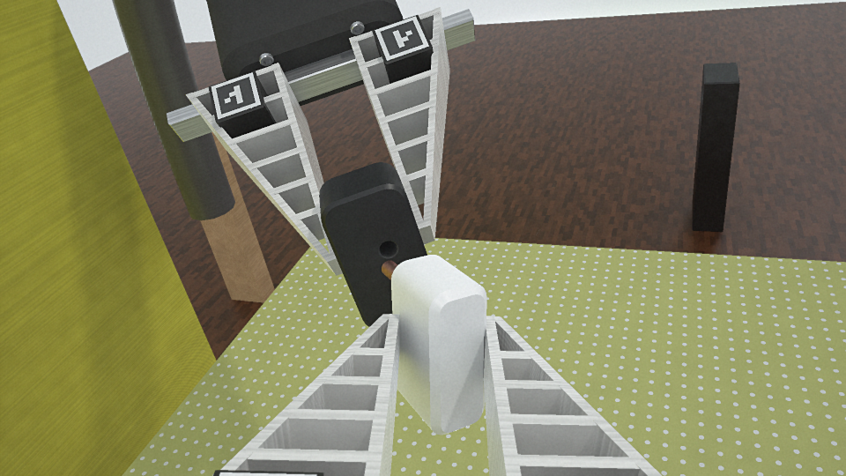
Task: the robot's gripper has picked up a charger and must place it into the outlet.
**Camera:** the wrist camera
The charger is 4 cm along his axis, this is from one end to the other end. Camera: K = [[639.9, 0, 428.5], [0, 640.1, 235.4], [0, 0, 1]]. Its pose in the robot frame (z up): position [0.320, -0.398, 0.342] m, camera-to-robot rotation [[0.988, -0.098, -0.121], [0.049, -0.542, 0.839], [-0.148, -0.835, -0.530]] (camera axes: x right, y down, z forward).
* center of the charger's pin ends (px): [389, 297]
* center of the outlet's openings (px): [398, 275]
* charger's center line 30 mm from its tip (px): [441, 346]
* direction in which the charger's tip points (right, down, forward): [-0.48, -0.32, 0.82]
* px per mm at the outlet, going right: 3.3
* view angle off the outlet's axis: 31°
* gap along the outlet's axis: 13 mm
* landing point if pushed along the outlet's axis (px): [383, 274]
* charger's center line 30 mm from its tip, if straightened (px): [405, 362]

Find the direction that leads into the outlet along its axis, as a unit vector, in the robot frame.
[-0.24, 0.97, -0.08]

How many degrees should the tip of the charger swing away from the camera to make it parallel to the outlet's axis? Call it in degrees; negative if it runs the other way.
-1

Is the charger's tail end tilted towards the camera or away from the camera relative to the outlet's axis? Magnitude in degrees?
towards, 1°

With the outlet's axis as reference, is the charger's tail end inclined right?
yes

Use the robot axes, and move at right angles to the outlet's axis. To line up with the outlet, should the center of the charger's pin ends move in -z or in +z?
-z

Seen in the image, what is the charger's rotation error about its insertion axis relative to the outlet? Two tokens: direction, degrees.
clockwise 17

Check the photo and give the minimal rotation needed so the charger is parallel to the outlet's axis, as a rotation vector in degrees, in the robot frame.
[2, -1, -19]

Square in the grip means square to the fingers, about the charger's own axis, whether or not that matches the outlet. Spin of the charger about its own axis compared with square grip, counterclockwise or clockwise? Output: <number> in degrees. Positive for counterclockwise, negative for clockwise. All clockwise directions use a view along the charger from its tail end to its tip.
+2

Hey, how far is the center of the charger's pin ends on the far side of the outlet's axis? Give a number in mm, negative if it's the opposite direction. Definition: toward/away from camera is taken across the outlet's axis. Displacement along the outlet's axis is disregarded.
-2
